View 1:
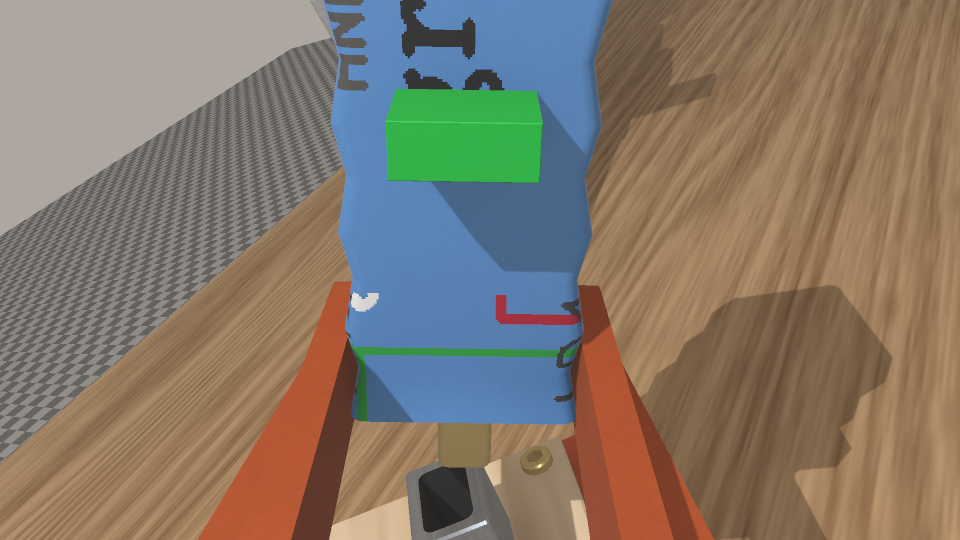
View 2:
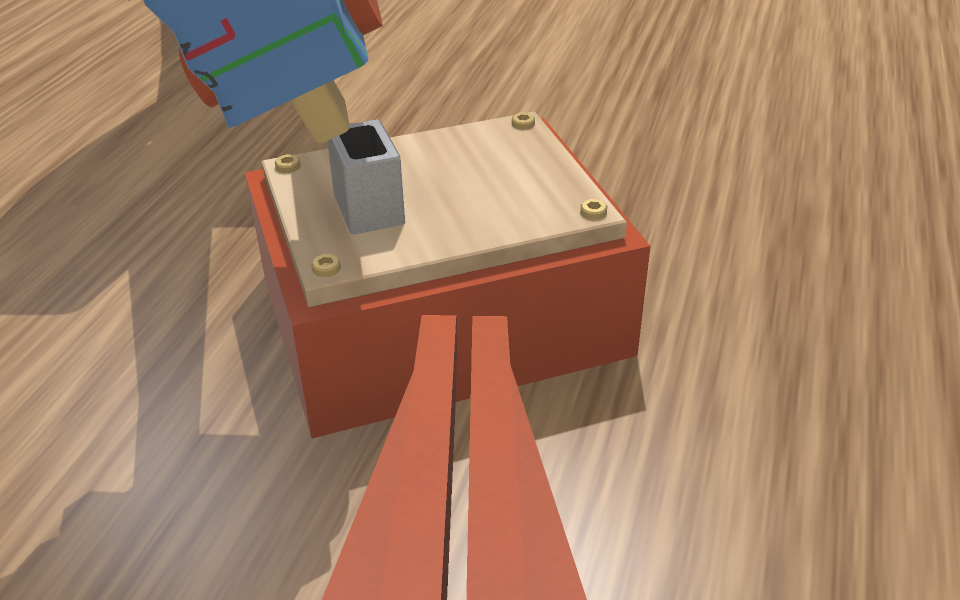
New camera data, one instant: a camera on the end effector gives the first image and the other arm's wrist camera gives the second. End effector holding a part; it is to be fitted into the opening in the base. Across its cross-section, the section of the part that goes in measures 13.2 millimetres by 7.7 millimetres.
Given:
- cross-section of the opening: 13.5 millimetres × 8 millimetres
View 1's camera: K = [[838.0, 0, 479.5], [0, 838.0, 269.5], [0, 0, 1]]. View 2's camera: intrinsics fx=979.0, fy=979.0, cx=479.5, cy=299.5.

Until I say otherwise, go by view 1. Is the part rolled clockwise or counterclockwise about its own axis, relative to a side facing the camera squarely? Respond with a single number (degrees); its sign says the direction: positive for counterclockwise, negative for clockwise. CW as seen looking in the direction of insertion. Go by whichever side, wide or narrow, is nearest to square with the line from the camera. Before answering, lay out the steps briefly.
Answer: Across its lower end, its midline runs from [441, 439] to [488, 440]
Square to the camera, that would run from [441, 439] to [488, 439]
So it's rolled about 1° clockwise
=> -1
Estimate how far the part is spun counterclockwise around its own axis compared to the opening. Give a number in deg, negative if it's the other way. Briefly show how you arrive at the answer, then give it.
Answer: Across its lower end, its midline runs from [441, 439] to [488, 440]
Matched to the opening, that would run from [441, 441] to [488, 437]
So it's rolled about 8° clockwise
=> -8
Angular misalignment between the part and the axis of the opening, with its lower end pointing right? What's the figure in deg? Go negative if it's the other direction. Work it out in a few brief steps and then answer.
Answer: Lower end at [465, 439]
50 mm back along its center line: [468, 124]
If it were straight, that would be at [322, 150]
The difference has a component of 138.3 px right
At about 7.92 px/mm, that's 138.3 / 7.92 = 17.5 mm
Its top leans asin(17.5 / 50) = 20° that way, so its lower end points left
=> -20
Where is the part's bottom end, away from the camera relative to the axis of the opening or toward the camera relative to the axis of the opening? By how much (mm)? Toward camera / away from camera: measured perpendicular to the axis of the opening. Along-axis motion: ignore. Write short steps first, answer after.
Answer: View 1: lower end at [465, 439], opening at [444, 494]
View 2: lower end at [331, 122], opening at [362, 141]
Let g be the gap along the axis, d the offset away from view 1's camera, and s the offset to the right in view 1
s ≈ 6.6 mm
In view 1 it looks 5.6 mm out along the axis: 0.77 g + 0.63 d - 0.02 s = 5.6
In view 2 it looks 4.4 mm out along the axis: 0.87 g - 0.45 d - 0.18 s = 4.4
Solving: g = 6.8 mm, d = 0.8 mm
=> 0.8 mm away
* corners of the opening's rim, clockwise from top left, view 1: [417, 475], [463, 457], [474, 515], [424, 535]
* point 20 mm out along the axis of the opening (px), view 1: [393, 397]
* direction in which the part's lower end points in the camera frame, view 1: [-0.02, 0.88, 0.47]
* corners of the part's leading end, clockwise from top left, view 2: [314, 115], [345, 100], [350, 130], [317, 145]
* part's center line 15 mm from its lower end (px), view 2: [296, 62]
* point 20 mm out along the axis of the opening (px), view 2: [353, 53]
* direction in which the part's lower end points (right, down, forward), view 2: [0.37, 0.67, 0.65]
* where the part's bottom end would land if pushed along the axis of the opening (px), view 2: [335, 151]
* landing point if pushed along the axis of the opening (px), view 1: [480, 471]
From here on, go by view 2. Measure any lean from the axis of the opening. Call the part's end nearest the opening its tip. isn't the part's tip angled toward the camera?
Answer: no
